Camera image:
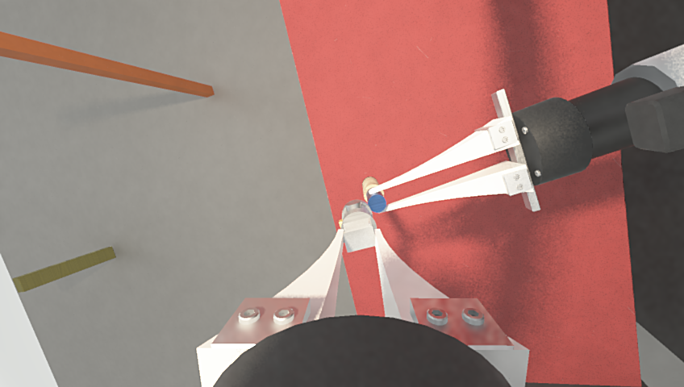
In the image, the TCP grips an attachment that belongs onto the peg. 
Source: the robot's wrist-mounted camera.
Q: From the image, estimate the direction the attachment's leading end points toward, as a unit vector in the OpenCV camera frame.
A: [-0.01, -0.17, 0.98]
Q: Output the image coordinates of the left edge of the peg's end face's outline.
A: [367, 203]
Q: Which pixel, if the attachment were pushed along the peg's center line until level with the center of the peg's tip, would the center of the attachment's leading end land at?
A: [356, 212]
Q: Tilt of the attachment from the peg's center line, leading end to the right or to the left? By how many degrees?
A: Left, 2°
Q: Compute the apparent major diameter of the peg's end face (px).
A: 19 px
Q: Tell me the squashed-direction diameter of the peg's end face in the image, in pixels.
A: 18 px
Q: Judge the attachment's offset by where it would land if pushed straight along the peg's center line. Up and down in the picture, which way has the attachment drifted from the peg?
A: Down
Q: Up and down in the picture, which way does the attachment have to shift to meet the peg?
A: Up
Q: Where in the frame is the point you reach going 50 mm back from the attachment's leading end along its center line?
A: [359, 231]
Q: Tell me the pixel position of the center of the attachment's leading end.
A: [356, 213]
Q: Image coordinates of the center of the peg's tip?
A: [377, 203]
